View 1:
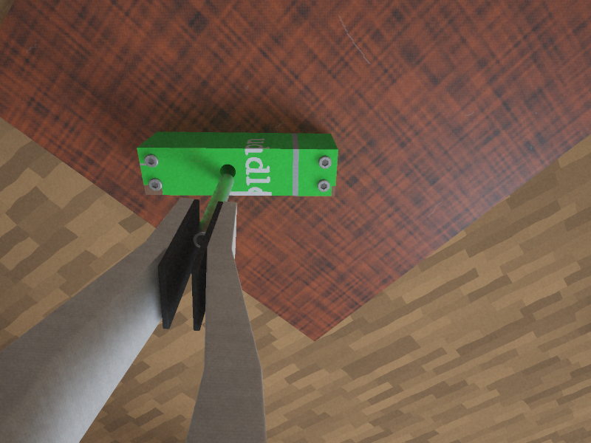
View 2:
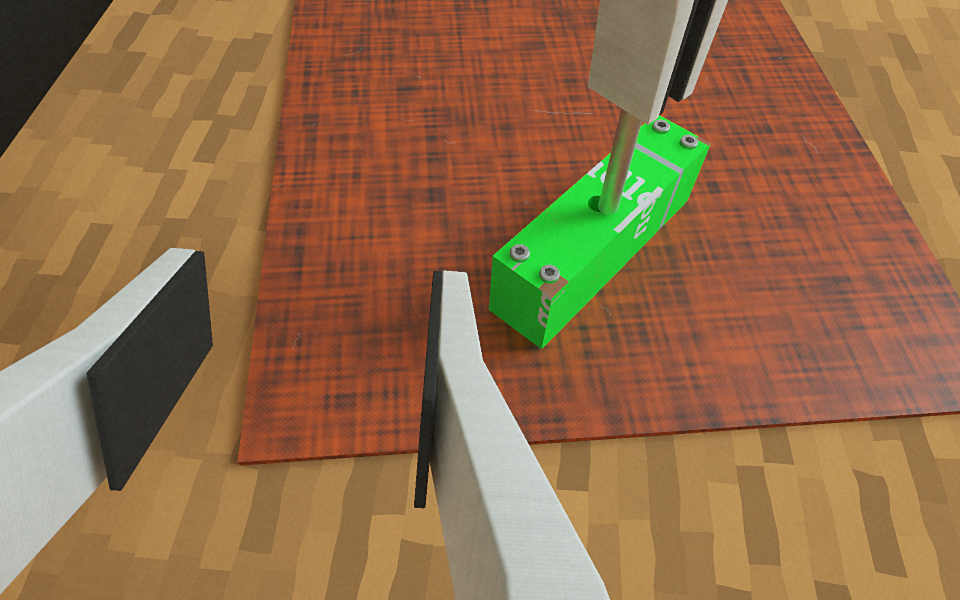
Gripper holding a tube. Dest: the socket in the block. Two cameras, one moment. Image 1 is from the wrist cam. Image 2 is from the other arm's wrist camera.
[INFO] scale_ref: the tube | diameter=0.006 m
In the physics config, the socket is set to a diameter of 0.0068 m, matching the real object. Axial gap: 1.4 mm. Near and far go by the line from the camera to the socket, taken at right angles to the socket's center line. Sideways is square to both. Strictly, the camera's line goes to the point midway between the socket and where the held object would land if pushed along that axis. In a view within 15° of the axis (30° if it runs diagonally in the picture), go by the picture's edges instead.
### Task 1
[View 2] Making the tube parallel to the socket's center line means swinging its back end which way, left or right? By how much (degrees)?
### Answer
1° right
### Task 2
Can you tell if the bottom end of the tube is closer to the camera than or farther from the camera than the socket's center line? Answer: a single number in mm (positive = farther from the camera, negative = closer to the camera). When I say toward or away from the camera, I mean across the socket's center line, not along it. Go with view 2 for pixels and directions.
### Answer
-1.9
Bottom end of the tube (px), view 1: (227, 180)
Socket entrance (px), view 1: (227, 171)
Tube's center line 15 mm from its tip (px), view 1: (221, 193)
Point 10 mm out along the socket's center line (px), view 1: (224, 179)
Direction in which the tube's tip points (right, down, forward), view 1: [-0.03, -0.45, 0.89]
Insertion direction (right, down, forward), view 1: [-0.03, -0.46, 0.89]
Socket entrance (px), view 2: (598, 203)
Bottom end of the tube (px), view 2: (608, 207)
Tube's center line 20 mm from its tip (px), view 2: (620, 157)
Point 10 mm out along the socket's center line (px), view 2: (604, 180)
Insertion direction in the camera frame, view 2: [-0.03, 0.57, 0.82]
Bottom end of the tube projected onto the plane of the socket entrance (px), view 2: (607, 210)
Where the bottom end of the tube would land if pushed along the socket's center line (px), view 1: (227, 179)
